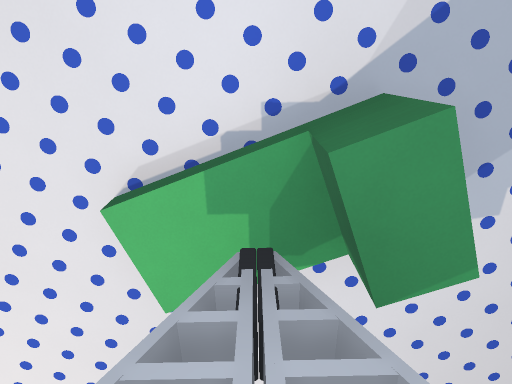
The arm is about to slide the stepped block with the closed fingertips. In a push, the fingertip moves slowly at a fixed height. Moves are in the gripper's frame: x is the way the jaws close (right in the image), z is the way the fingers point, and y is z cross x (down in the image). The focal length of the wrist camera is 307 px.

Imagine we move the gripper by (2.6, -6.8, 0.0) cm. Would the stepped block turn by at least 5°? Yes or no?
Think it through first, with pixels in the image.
The push goes from (256, 273) to (359, 38).
In the image, it goes mostly up.
The center of mass is at (306, 208). Projected to the push's height, it's at (310, 219).
The push's line passes left of the center of mass.
Pushing up, left of the center of mass, turns it clockwise.
Answer: Yes
